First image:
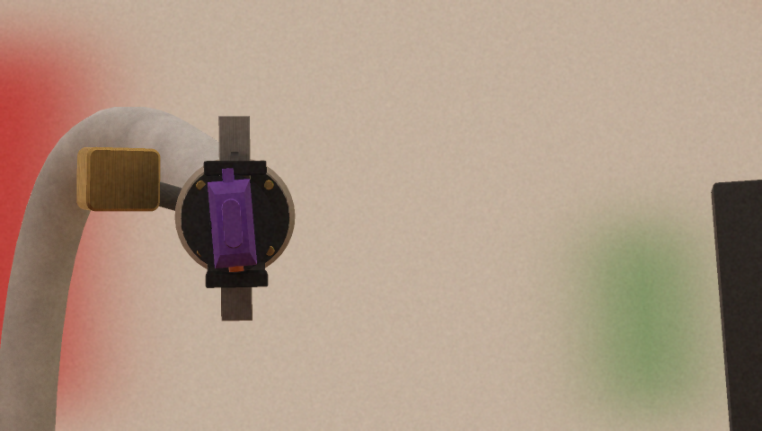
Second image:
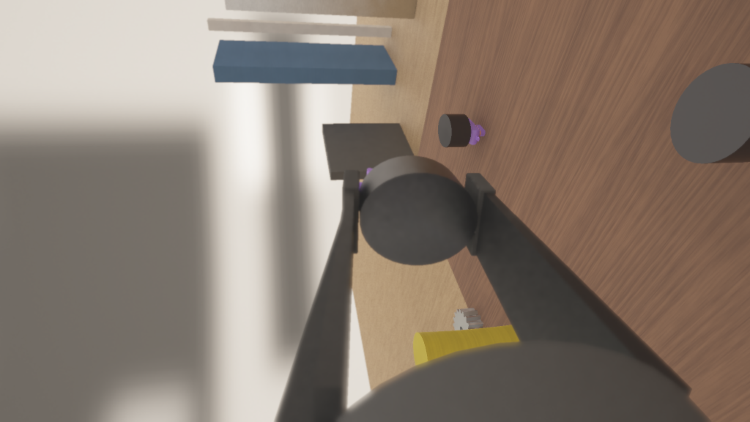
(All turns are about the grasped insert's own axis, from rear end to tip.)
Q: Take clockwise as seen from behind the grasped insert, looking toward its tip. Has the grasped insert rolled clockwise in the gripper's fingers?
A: Yes
